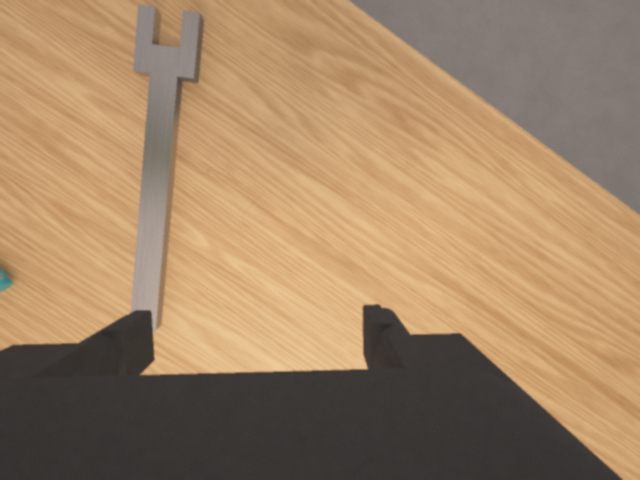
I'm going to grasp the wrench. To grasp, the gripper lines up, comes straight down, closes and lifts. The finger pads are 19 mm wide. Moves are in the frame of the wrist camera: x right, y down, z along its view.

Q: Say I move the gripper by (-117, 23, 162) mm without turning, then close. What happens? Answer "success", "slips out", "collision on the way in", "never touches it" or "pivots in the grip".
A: pivots in the grip
